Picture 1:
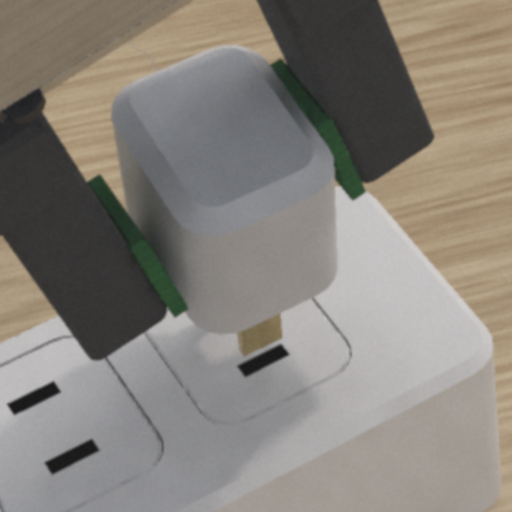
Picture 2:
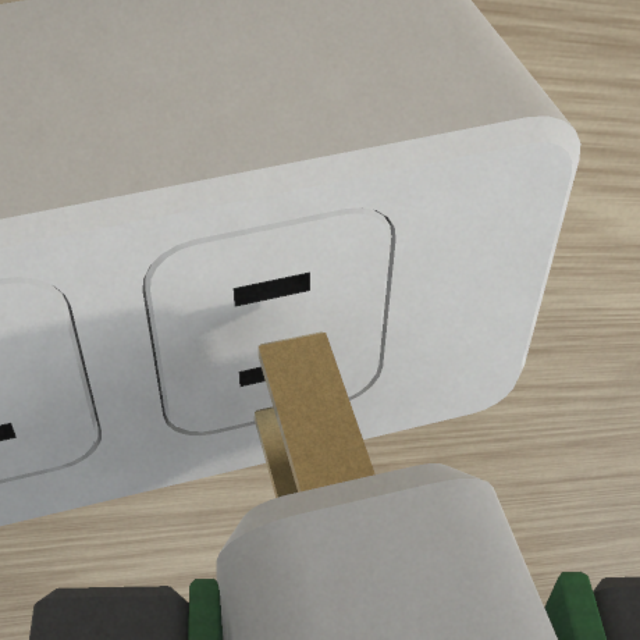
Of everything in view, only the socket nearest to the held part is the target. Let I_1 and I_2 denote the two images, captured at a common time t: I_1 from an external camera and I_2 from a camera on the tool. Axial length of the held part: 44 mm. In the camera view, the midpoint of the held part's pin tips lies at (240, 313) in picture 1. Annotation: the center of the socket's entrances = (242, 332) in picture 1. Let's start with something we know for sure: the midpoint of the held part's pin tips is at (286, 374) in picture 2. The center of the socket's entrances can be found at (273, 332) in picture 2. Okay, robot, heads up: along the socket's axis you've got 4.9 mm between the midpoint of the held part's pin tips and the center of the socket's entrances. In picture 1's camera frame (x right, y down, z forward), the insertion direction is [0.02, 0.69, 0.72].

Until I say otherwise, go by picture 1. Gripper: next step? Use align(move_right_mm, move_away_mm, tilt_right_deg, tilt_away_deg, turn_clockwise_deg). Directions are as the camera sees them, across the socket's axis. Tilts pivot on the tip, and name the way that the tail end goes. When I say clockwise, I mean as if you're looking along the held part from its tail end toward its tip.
align(-0.2, 0.5, -2, 8, -1)
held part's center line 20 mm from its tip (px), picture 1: (231, 233)
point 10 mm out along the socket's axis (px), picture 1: (234, 288)
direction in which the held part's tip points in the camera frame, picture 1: [-0.05, 0.60, 0.80]
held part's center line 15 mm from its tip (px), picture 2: (333, 523)
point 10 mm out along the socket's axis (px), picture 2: (302, 414)
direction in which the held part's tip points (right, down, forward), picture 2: [-0.23, -0.77, 0.60]
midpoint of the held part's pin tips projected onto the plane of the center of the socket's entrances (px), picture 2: (273, 336)
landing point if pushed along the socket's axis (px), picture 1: (244, 335)
